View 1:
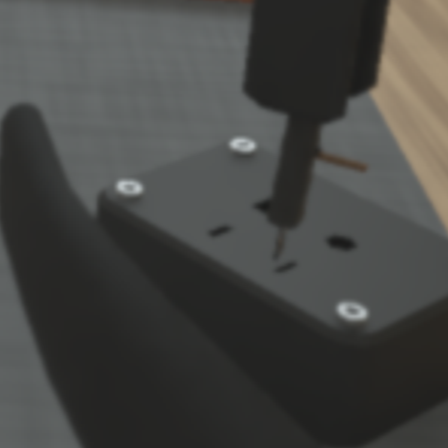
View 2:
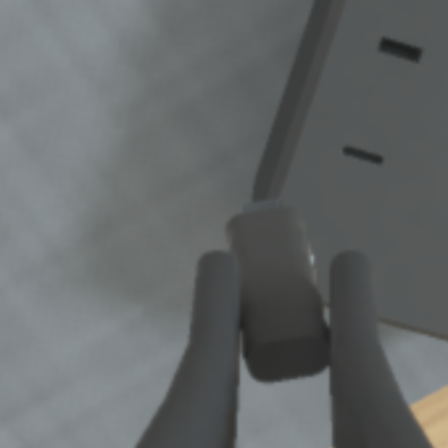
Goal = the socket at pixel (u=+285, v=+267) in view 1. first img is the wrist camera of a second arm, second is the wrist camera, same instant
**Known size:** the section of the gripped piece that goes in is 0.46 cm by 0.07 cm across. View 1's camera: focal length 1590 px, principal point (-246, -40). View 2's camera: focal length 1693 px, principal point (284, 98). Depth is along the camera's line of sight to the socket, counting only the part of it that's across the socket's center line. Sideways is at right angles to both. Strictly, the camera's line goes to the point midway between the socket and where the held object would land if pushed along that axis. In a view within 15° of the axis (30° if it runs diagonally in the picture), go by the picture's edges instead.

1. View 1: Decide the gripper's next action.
Tilt the gripped piece's rear end 3° left and 5° to the near side, pivoting on its tip. Twist it 25° clockwise, as seen from its rear end. Shift the gripped piece 1.5 mm right and 12.1 mm to the far side. Then guide it straight in.
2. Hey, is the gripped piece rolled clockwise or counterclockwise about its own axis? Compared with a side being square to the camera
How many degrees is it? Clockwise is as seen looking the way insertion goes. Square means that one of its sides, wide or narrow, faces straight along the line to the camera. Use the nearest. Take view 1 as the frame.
Unclear from this view: somewhere between 38° clockwise and 6° counterclockwise. A closer look or another angle would help.
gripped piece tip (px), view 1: (277, 255)
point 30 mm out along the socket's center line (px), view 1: (309, 100)
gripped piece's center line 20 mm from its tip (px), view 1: (301, 136)
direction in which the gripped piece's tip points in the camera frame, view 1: [-0.08, 0.95, 0.30]
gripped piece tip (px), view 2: (260, 204)
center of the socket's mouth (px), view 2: (362, 155)
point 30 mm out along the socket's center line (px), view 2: (375, 267)
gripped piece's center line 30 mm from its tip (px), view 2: (284, 335)
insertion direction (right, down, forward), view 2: [0.00, -0.34, 0.94]
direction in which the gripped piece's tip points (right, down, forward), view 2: [-0.09, -0.37, 0.93]
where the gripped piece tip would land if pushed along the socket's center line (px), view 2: (261, 174)
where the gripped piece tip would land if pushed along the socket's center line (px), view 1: (270, 304)
